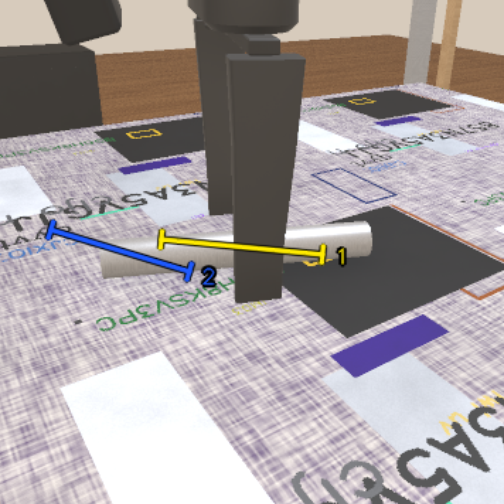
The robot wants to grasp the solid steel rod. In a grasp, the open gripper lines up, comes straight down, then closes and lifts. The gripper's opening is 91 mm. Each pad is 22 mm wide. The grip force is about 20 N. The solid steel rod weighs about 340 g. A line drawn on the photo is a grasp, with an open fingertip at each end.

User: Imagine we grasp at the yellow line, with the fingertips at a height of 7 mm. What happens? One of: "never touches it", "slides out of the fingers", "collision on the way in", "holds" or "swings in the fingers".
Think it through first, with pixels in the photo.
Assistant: Open fingertips: (161, 239) and (322, 254)
Way in: a finger hits the solid steel rod at (331, 226).
Answer: collision on the way in
